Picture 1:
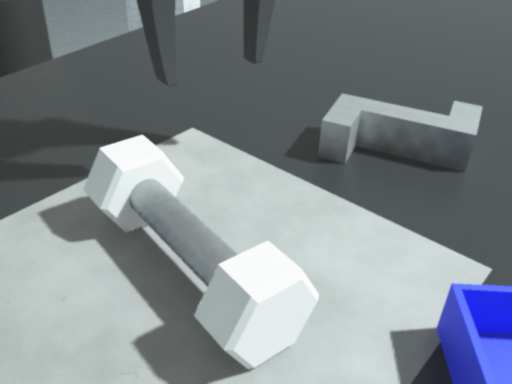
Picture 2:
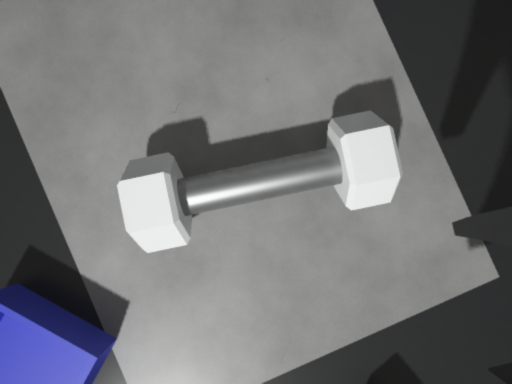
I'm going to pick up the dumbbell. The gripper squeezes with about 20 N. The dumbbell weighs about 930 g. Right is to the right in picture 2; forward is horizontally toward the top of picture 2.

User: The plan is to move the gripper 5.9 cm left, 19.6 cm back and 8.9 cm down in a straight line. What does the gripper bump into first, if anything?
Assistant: The Z-shaped solid steel piece
